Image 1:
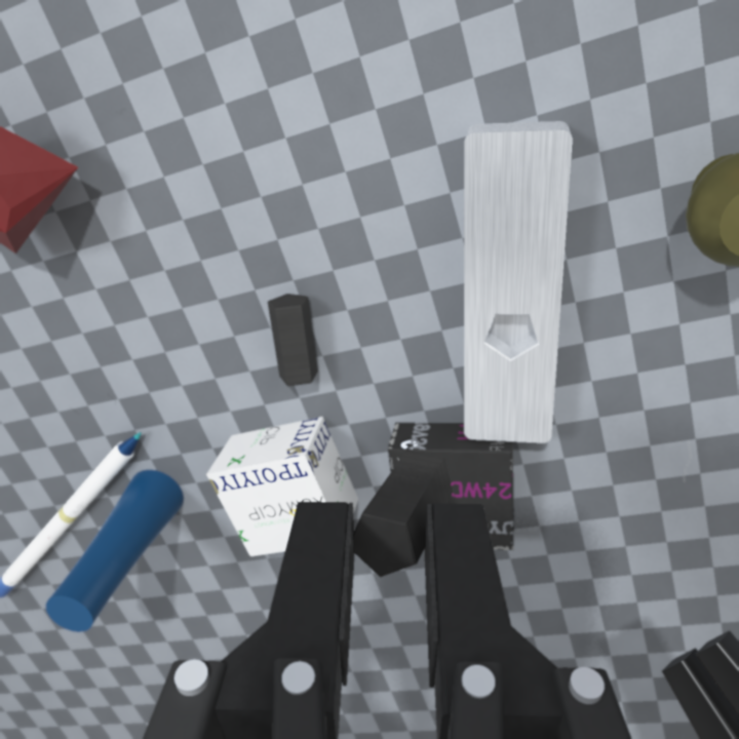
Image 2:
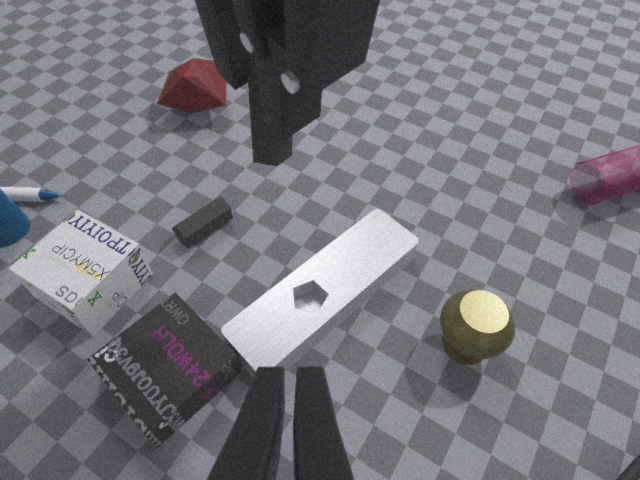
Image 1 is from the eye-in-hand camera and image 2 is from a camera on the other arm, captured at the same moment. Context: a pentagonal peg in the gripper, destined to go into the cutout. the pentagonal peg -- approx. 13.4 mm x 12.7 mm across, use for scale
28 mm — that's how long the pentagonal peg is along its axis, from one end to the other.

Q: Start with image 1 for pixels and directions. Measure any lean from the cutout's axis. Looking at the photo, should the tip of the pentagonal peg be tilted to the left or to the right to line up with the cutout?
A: To the left.
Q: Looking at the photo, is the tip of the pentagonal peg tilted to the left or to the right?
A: To the right.
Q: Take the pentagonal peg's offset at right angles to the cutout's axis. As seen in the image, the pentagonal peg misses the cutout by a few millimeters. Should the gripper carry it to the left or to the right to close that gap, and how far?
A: To the right, 17.5 mm
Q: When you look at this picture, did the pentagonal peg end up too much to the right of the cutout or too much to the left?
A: left
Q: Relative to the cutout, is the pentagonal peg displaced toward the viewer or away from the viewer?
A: Away from the viewer
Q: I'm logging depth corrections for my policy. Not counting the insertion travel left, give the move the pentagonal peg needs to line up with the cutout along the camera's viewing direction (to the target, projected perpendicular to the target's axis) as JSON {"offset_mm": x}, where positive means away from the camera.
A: {"offset_mm": -2.2}
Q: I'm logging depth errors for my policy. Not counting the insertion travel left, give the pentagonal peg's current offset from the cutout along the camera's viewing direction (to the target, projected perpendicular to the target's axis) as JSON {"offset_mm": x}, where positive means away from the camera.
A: {"offset_mm": 2.2}
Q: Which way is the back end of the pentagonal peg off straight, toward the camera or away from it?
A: Toward the camera, by 9°.
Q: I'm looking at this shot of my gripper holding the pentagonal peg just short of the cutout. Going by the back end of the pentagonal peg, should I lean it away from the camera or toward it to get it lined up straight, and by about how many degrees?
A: Away from the camera, 9°
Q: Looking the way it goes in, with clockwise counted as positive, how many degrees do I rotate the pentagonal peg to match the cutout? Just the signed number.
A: -4
